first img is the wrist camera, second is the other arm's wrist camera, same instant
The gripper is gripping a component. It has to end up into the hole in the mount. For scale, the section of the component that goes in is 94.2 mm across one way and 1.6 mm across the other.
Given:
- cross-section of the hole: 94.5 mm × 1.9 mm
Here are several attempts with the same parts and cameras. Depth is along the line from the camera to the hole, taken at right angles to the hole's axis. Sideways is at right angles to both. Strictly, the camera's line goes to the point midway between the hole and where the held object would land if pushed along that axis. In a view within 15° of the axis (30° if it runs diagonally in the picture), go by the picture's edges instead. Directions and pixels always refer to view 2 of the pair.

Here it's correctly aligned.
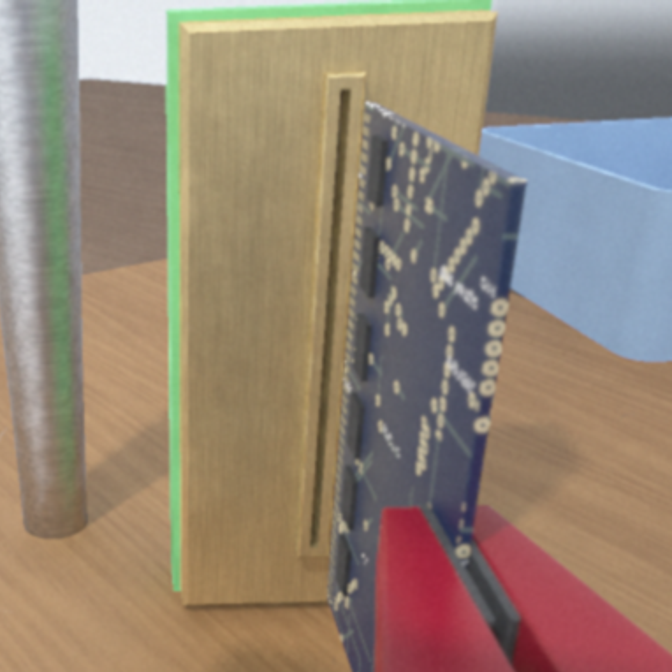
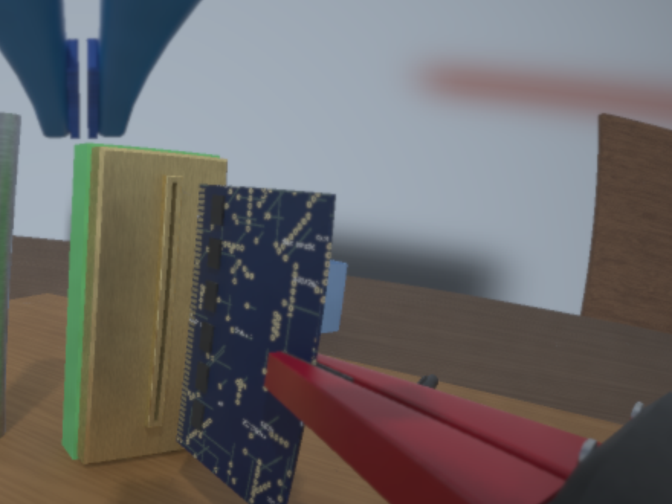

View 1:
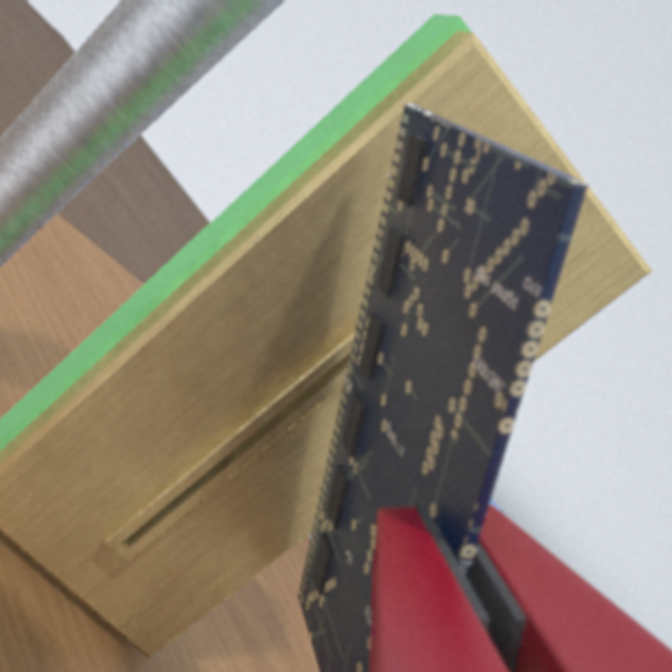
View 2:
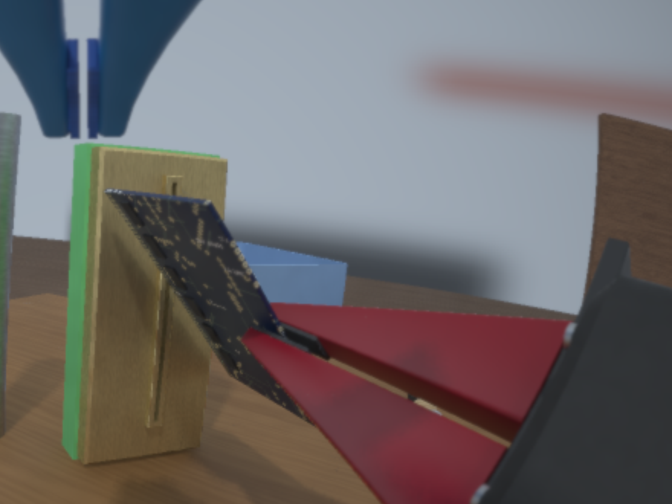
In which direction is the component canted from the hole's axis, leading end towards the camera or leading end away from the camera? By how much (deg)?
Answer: Towards, 1°
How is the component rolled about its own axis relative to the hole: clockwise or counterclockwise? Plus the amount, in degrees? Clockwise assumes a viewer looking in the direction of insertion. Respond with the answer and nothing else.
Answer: Counterclockwise, 40°
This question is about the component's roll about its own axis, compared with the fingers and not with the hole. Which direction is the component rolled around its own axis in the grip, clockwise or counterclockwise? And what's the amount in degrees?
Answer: Clockwise, 7°
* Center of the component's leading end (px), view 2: (175, 290)
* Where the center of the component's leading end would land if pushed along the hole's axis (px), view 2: (170, 288)

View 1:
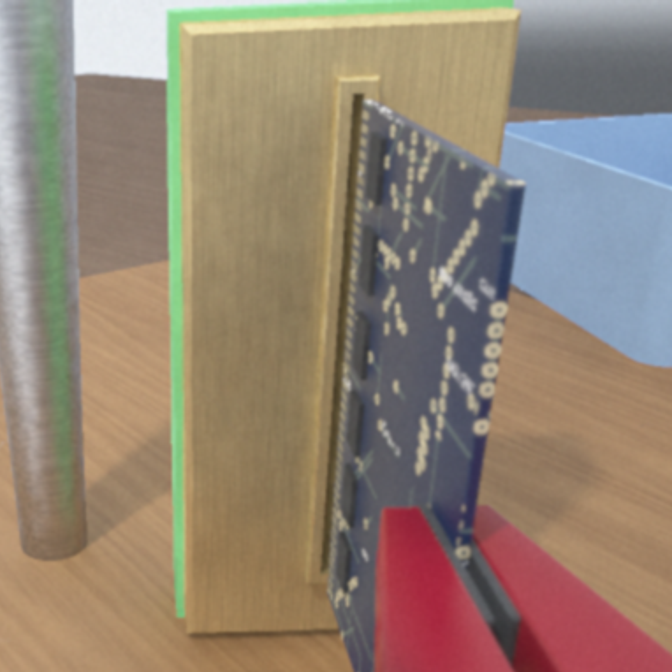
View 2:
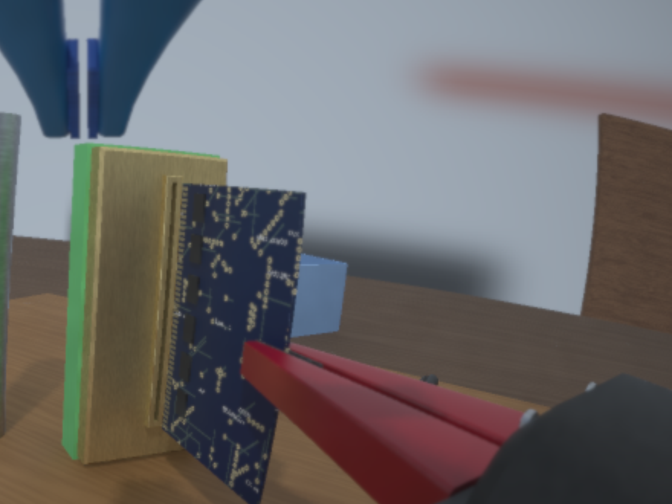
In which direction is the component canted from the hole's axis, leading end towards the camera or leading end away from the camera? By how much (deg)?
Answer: 0°
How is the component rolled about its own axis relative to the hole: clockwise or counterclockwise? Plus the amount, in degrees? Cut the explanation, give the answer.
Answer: 0°
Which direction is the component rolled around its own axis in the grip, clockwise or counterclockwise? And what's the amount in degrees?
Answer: 0°
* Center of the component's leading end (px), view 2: (175, 311)
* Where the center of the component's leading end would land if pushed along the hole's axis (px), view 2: (166, 307)
